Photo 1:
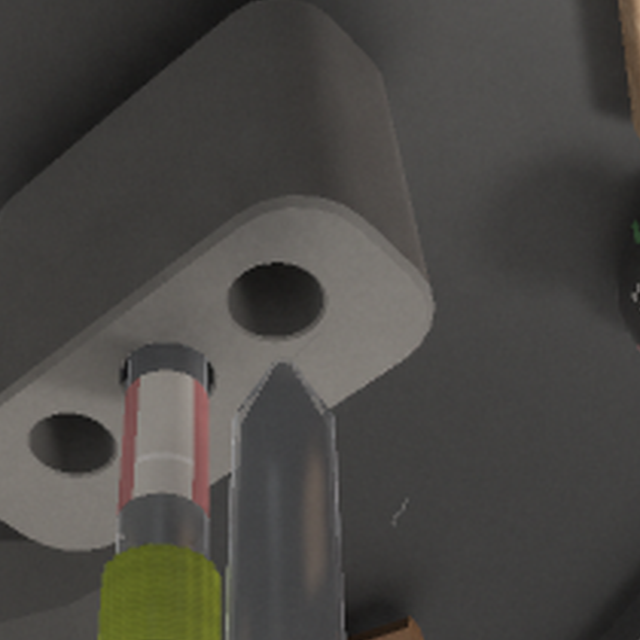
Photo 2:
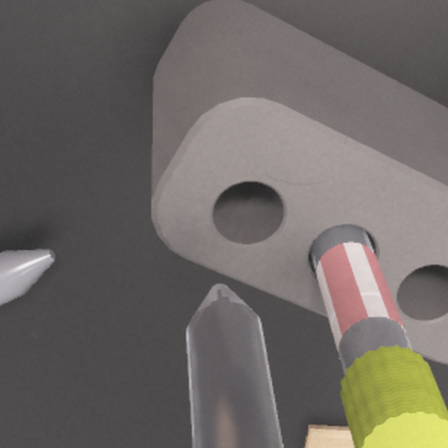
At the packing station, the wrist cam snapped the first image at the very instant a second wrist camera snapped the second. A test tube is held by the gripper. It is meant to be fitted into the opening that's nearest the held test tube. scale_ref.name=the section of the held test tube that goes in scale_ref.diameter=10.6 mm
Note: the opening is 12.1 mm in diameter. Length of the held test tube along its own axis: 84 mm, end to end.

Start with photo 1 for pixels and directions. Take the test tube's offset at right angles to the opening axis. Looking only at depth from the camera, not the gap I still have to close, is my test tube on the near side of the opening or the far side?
It's on the near side.
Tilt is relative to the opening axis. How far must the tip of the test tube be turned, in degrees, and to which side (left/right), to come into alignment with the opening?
2 degrees, left
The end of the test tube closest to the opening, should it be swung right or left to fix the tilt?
It should be swung left.
